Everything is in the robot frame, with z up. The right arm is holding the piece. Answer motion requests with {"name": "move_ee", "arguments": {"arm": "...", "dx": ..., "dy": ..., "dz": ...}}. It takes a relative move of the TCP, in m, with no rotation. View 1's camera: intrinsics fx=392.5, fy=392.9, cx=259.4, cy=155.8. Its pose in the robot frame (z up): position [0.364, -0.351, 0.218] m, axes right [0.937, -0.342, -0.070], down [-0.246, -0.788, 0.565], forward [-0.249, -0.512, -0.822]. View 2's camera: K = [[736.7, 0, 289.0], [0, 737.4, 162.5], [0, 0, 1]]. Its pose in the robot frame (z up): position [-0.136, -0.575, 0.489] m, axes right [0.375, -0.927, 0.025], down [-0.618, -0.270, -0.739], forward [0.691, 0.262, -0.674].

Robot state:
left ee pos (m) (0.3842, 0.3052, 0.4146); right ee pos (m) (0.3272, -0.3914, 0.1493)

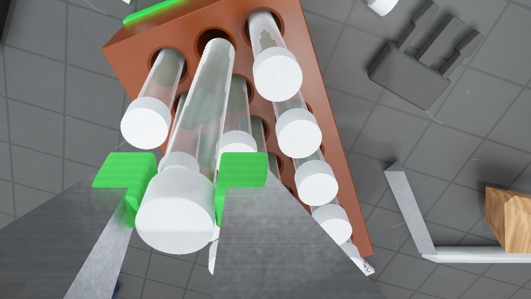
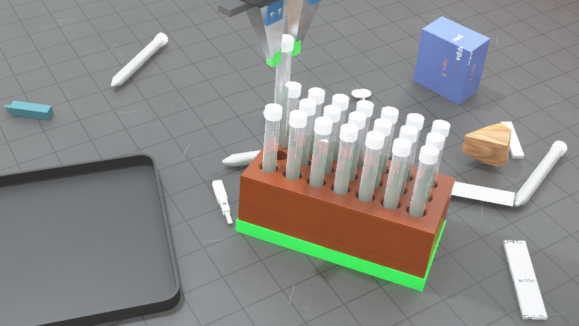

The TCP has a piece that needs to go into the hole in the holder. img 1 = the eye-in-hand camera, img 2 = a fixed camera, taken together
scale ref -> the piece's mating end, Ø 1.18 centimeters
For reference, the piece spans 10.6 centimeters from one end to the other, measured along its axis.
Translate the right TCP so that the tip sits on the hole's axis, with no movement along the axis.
{"name": "move_ee", "arguments": {"arm": "right", "dx": -0.0041, "dy": -0.0022, "dz": 0.0006}}
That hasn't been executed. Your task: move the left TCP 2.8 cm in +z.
{"name": "move_ee", "arguments": {"arm": "left", "dx": 0.0000, "dy": 0.0000, "dz": 0.0280}}
